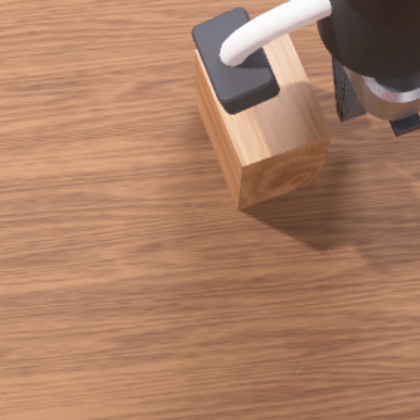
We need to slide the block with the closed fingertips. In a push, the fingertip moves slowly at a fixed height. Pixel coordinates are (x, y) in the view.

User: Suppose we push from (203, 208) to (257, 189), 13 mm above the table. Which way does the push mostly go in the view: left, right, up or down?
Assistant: right

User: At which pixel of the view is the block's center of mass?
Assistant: (259, 118)

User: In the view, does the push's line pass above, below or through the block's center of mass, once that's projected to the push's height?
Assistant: Below it

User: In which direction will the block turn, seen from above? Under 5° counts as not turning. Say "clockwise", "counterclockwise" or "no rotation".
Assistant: counterclockwise
